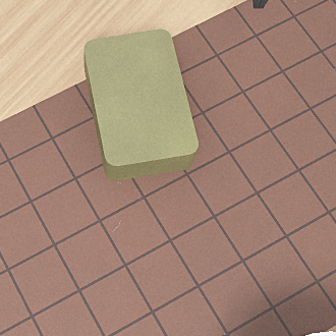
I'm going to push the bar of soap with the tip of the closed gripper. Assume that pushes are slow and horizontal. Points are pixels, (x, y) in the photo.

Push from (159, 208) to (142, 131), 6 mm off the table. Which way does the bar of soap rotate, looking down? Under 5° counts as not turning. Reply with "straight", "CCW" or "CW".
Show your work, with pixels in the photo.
In the photo, it goes mostly up.
The center of mass is at (138, 103). Projected to the push's height, it's at (137, 108).
The push's line passes through the center of mass.
Pushing up, through the center of mass, slides it with almost no turn.
Answer: straight
